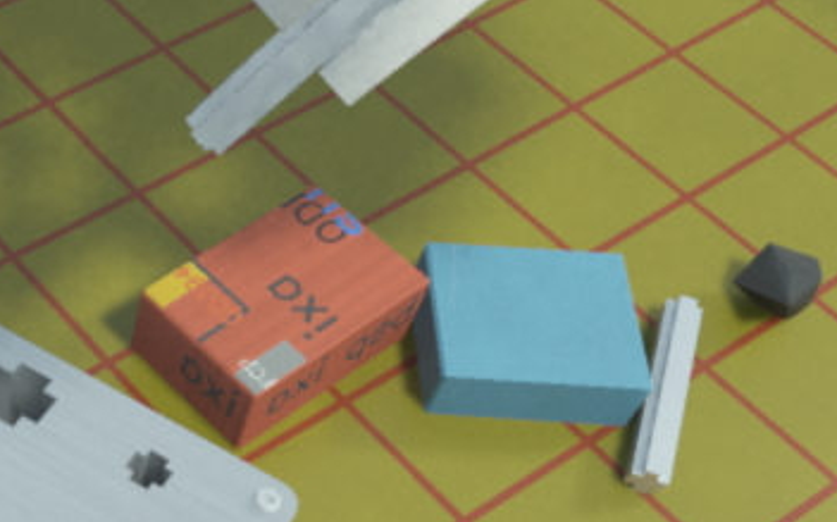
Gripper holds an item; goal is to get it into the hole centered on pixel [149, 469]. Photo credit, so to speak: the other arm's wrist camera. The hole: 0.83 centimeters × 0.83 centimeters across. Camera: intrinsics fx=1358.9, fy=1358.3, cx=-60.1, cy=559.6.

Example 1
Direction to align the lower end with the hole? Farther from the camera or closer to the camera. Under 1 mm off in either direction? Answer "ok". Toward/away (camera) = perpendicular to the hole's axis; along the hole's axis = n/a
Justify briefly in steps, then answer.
Lower end at (203, 134), hole at (149, 469)
Gap along the axis ≈ 63.8 mm
Pushed straight in, it lands at (145, 383)
Its miss has a component of 83.6 px farther from the camera
Scale that way ≈ 4.23 px/mm
Offset = 83.6 / 4.23 = 19.8 mm
Answer: closer
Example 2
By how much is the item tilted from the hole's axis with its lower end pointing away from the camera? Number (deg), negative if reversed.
-13
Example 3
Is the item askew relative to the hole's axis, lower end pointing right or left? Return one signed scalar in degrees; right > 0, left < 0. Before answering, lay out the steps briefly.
Lower end at (203, 134)
20 mm back along its center line: (302, 45)
If it were straight, that would be at (229, 27)
The difference has a component of 75.9 px right
At about 7.03 px/mm, that's 75.9 / 7.03 = 10.8 mm
Its rear end leans asin(10.8 / 20) = 33° that way, so its lower end points left
Answer: -33
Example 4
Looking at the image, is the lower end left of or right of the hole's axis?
left
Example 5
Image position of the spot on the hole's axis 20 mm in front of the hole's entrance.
(165, 407)
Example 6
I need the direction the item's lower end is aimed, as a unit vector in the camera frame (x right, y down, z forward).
[-0.58, 0.43, 0.69]
